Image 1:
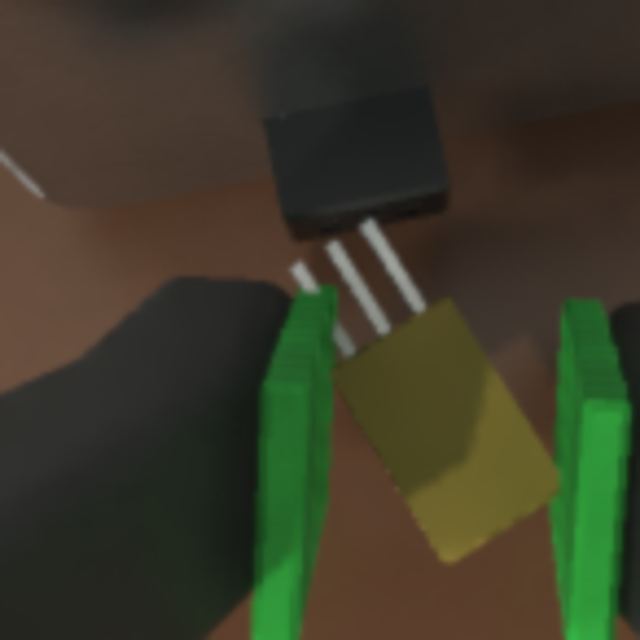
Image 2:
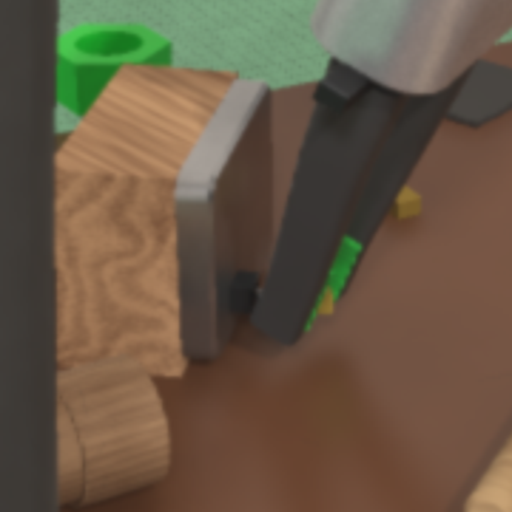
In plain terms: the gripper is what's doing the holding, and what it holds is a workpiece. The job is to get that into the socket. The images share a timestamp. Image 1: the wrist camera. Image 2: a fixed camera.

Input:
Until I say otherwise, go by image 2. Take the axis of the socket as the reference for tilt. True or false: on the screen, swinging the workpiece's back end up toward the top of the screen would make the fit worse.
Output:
True
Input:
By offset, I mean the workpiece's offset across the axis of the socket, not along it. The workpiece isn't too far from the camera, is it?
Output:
No, it isn't.
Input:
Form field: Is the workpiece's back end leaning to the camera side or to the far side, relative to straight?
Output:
The back end leans 19° to the far side.
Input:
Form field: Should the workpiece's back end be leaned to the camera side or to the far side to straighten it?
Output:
The back end should be leaned 19° to the camera side.
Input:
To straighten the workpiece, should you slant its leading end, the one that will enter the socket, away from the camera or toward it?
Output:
away
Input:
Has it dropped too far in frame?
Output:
Yes
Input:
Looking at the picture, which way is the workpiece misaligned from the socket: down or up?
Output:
Down
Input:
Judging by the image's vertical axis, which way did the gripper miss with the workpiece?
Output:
Down
